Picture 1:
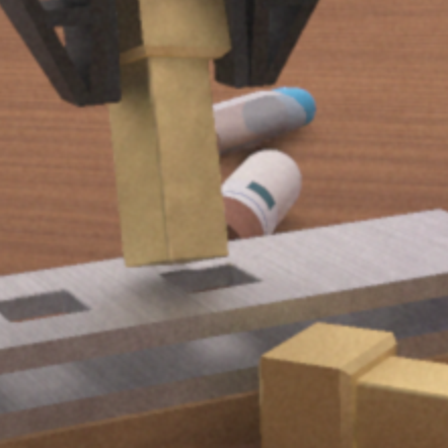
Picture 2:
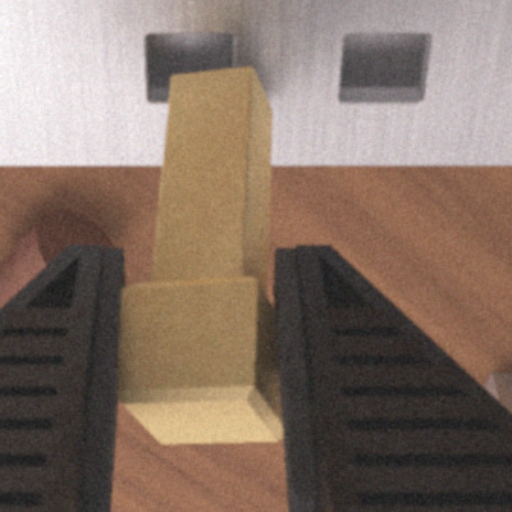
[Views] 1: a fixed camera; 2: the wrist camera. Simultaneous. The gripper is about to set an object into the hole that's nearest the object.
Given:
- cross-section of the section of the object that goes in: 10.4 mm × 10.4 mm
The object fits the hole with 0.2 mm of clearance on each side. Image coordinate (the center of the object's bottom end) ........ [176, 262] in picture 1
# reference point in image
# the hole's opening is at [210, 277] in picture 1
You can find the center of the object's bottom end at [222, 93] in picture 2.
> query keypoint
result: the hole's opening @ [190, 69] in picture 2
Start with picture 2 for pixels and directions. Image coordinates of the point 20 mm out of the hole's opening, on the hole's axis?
[188, 182]

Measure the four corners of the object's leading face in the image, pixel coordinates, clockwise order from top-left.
[169, 74], [253, 65], [274, 111], [194, 119]

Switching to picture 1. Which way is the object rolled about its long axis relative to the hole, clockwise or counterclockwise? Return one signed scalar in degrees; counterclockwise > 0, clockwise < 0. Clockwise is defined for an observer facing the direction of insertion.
16

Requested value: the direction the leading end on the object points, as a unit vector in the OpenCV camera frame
[0.11, 0.99, -0.09]

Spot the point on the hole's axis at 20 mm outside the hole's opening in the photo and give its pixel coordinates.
[204, 131]

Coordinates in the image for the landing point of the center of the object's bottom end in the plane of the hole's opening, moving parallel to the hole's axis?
[177, 278]

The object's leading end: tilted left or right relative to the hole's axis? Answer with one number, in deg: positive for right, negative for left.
3

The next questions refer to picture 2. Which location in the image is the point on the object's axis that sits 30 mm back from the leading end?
[207, 331]

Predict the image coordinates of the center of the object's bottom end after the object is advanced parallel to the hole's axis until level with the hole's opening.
[222, 81]

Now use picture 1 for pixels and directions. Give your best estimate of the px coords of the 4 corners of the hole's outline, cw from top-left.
[158, 274], [230, 262], [263, 281], [189, 293]

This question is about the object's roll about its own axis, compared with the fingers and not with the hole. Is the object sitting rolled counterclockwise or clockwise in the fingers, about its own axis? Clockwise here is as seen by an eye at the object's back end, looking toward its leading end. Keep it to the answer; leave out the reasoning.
counterclockwise

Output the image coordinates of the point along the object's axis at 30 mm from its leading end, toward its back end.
[154, 43]

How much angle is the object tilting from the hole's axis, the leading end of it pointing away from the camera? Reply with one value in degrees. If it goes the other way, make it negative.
-19
